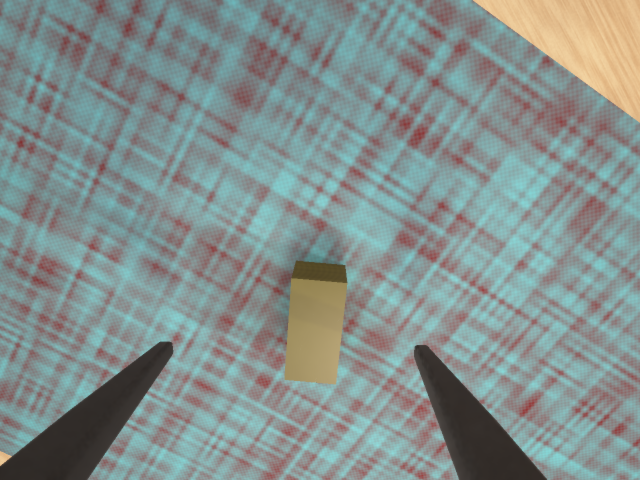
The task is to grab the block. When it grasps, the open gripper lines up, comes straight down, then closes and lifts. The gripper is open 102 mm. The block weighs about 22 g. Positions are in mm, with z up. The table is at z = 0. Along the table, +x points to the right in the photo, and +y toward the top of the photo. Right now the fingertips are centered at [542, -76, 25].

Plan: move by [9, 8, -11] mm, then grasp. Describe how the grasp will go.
It's held firmly, and lifts cleanly.
